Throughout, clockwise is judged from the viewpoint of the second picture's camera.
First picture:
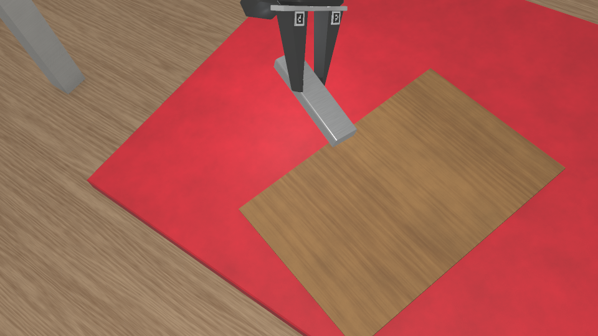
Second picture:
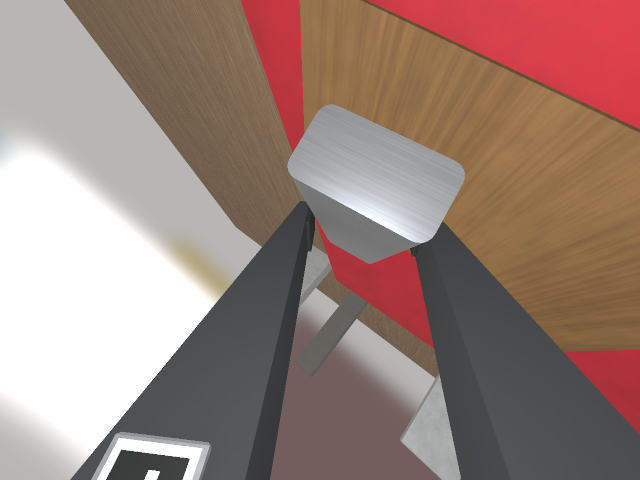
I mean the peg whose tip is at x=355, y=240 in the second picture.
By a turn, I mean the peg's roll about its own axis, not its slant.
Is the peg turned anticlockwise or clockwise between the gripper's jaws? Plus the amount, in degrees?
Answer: Clockwise, 27 degrees

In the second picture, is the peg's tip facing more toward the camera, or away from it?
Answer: Away

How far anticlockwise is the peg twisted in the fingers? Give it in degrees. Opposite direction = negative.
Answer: -27
